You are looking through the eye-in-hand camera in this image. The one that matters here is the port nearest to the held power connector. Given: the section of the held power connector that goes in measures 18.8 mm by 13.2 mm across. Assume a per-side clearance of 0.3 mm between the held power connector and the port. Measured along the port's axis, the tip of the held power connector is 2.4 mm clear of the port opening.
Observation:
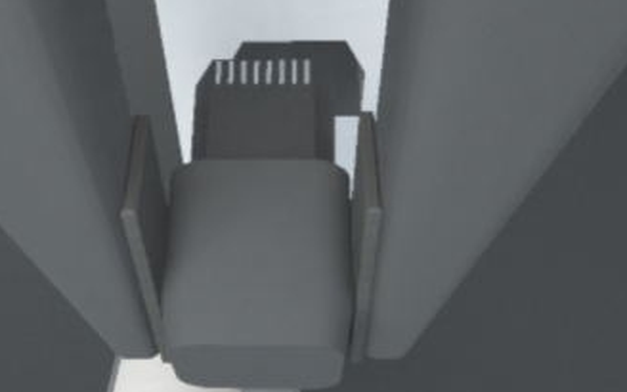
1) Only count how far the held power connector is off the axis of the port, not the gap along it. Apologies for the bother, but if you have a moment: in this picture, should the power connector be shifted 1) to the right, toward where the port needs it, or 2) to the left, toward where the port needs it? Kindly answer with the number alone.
1

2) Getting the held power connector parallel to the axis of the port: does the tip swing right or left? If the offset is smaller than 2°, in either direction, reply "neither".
neither

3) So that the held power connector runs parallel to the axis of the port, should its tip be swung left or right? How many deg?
1° left

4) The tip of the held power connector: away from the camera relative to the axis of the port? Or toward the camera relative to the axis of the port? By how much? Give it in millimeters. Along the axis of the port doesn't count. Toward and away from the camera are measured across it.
0.5 mm toward

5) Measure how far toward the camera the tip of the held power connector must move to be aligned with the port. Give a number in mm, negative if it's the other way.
-0.5

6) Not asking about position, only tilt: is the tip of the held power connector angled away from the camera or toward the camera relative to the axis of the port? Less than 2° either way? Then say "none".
Toward

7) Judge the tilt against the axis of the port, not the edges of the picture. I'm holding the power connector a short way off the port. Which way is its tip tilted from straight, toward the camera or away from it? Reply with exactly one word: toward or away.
toward

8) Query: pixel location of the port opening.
(294, 80)

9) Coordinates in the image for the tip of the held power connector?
(264, 90)

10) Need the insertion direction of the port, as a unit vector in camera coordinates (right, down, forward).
[0.01, -0.86, 0.51]

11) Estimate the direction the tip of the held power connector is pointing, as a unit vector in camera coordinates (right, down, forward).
[0.02, -0.93, 0.37]

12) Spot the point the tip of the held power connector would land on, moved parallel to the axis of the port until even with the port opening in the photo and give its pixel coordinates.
(265, 78)
